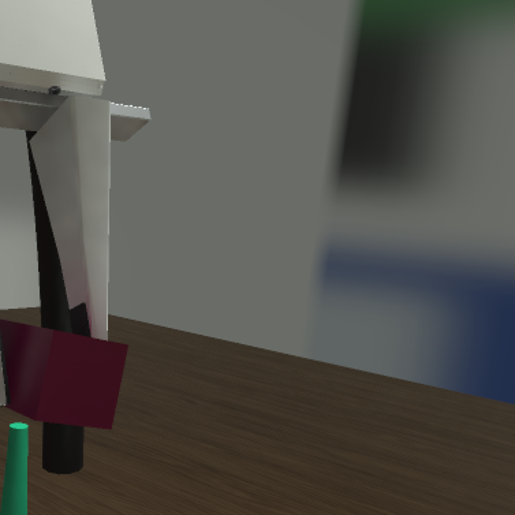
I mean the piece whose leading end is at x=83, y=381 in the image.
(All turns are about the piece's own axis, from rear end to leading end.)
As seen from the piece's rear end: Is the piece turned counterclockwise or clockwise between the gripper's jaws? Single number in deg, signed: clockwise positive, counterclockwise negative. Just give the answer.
-13
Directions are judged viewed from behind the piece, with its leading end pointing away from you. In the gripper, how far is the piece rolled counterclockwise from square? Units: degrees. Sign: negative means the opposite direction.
13
